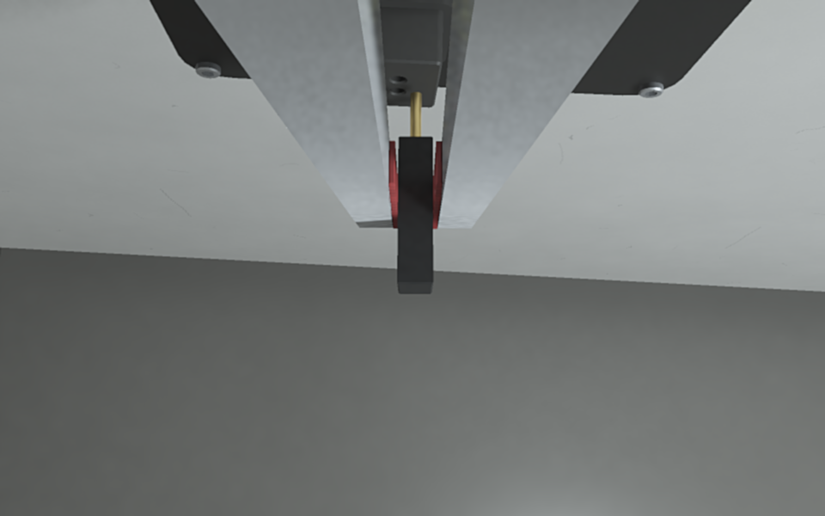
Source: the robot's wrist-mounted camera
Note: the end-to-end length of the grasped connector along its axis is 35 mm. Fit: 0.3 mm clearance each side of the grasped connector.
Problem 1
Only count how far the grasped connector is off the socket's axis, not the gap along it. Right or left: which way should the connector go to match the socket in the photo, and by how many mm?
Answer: Left, 3 mm
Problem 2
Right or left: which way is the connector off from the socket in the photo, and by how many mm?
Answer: Right, 3 mm
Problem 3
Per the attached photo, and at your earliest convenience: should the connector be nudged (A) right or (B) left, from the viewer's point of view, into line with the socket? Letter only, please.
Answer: B
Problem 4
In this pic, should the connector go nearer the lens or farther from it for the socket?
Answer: Nearer
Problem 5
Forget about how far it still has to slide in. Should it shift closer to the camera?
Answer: Yes
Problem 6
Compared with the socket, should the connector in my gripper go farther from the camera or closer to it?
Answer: It should go closer to the camera.
